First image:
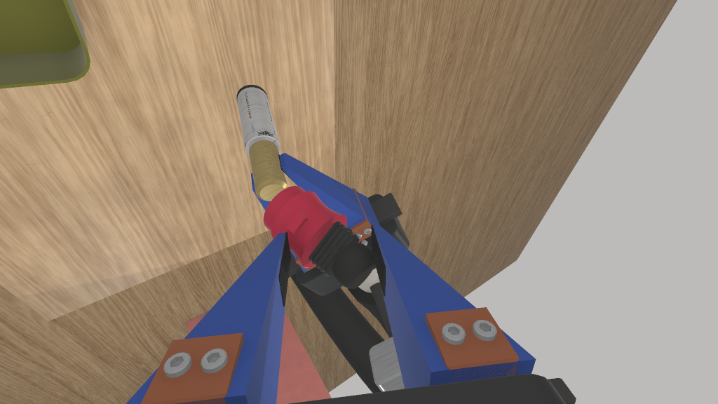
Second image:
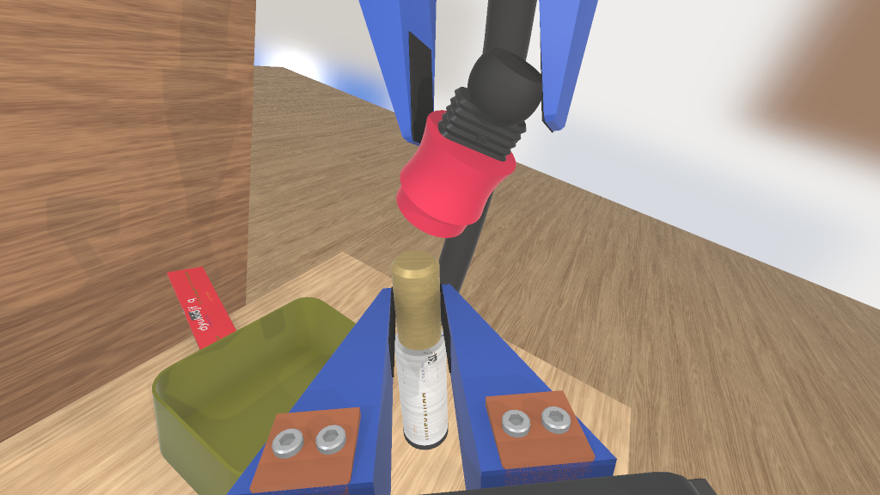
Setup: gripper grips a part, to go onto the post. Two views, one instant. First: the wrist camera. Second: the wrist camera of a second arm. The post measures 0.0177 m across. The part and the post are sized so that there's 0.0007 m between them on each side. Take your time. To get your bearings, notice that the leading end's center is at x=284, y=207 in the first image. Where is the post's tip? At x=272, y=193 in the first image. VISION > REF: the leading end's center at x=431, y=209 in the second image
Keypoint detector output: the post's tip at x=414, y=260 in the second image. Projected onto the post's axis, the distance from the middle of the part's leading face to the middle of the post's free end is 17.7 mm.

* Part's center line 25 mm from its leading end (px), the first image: x=318, y=236
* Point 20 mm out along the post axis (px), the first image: x=278, y=220
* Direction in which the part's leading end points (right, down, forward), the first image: [-0.75, -0.54, 0.37]
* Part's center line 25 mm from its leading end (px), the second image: x=465, y=153
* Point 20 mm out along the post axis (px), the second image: x=411, y=209
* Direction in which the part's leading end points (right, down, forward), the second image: [-0.44, 0.64, 0.63]
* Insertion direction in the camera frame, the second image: [0.02, 0.87, 0.50]
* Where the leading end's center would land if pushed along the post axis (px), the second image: x=433, y=253
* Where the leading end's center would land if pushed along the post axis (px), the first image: x=278, y=183
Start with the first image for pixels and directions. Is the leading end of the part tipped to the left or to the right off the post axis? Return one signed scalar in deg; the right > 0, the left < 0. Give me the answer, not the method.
-31
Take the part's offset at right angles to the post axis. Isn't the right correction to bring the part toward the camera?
No
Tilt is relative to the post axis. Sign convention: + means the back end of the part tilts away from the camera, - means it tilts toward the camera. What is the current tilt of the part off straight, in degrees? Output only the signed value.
+2
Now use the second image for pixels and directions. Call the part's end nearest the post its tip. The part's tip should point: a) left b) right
b
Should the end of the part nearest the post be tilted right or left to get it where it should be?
right
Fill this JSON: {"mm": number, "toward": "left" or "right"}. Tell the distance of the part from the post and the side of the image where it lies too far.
{"mm": 6.9, "toward": "right"}
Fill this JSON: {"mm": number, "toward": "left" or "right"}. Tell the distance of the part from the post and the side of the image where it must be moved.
{"mm": 6.9, "toward": "left"}
